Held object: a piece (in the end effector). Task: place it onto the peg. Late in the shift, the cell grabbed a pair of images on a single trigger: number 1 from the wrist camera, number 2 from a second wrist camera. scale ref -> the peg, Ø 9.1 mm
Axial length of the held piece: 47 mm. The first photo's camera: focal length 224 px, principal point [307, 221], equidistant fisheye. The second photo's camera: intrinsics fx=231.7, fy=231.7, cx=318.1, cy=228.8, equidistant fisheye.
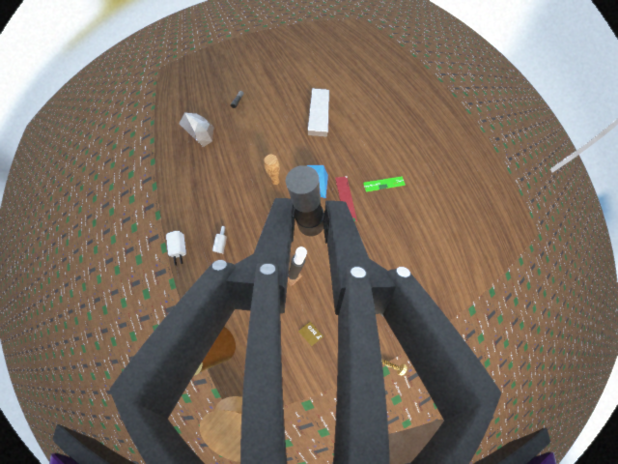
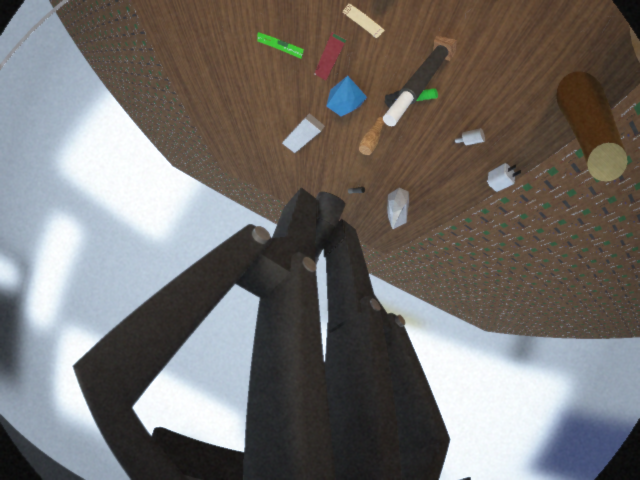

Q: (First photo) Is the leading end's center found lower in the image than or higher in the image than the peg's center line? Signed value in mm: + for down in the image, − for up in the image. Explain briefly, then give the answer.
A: Leading end at [311, 223], peg at [301, 252]
Gap along the axis ≈ 66.9 mm
Pushed straight on, it lands at [301, 252]
Its miss has a component of 0.2 px down in the image
Scale that way ≈ 1.15 px/mm
Offset = 0.2 / 1.15 = 0.2 mm
=> 0.2
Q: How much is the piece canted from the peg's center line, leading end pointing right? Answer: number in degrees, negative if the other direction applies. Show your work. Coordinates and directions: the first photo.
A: Leading end at [311, 223]
30 mm back along its center line: [306, 199]
If it were straight, that would be at [319, 199]
The difference has a component of 13.5 px left
At about 2.25 px/mm, that's 13.5 / 2.25 = 6.0 mm
Its tail end leans asin(6.0 / 30) = 12° that way, so its leading end points right
=> 12
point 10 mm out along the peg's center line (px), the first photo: [302, 249]
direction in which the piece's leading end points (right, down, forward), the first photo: [0.09, 0.37, 0.93]
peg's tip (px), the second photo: [389, 120]
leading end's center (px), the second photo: [332, 198]
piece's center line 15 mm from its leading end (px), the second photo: [319, 225]
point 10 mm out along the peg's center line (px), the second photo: [382, 129]
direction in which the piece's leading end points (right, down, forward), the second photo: [0.41, -0.90, 0.16]
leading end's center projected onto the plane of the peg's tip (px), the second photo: [389, 120]
